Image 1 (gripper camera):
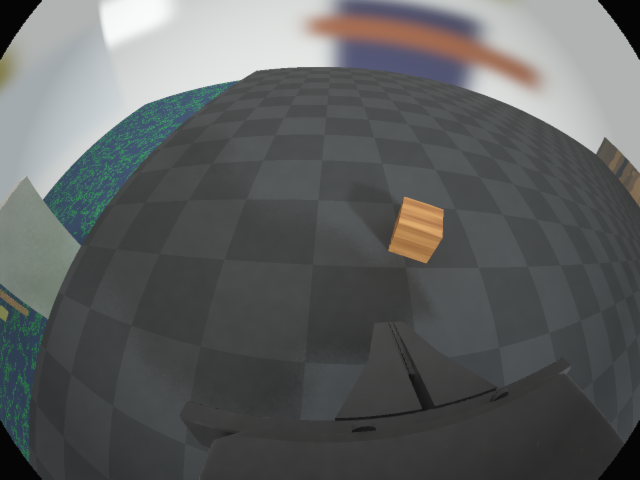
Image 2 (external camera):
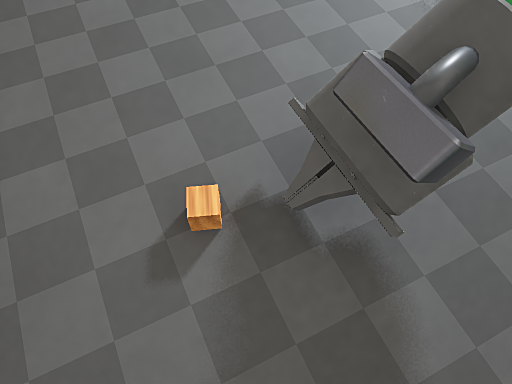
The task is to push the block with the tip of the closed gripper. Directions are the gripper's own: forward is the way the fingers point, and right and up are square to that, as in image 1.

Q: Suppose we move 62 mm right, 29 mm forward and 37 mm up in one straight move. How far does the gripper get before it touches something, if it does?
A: All the way

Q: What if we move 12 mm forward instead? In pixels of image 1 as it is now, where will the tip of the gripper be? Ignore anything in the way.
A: (380, 317)
